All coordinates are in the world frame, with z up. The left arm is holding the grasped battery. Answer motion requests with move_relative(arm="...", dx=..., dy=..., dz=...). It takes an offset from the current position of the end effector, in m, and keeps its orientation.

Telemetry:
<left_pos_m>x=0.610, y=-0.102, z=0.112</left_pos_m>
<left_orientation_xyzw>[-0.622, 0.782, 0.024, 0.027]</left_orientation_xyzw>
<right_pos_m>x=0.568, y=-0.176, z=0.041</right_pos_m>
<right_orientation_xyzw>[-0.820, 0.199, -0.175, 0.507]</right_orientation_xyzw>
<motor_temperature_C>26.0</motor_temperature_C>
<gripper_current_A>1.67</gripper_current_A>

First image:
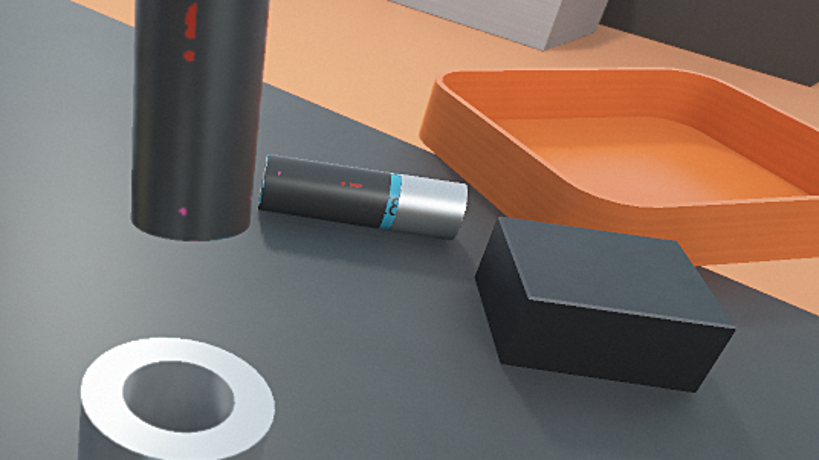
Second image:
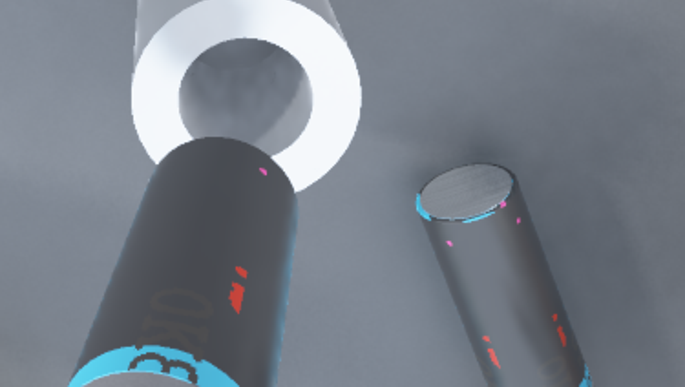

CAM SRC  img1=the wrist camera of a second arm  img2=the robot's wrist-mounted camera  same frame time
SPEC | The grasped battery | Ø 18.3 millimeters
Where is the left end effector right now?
x=0.610, y=-0.102, z=0.112

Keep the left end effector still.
move_relative(arm="left", dx=0.000, dy=0.000, dz=0.000)
